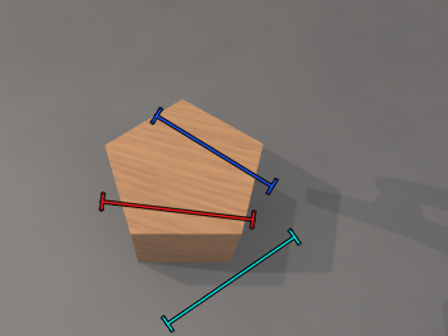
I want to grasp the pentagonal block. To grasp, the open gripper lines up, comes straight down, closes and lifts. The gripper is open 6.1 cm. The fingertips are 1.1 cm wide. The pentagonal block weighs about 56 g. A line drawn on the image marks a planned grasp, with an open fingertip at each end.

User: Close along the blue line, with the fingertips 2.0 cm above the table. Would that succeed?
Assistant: Yes.
